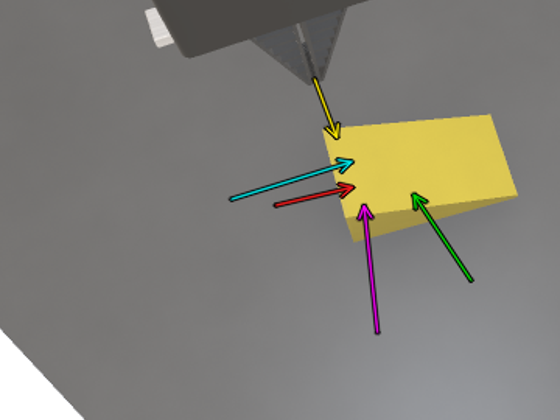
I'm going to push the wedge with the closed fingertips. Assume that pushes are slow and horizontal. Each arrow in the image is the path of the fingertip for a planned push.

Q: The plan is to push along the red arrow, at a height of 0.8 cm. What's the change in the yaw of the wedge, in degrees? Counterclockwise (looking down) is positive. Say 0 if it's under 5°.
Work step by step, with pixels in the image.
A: The push goes from [275, 205] to [352, 187].
In the image, it goes mostly right.
The center of mass is at [400, 174].
The push's line passes through the center of mass.
Pushing right, through the center of mass, slides it with almost no turn.
Answer: 0
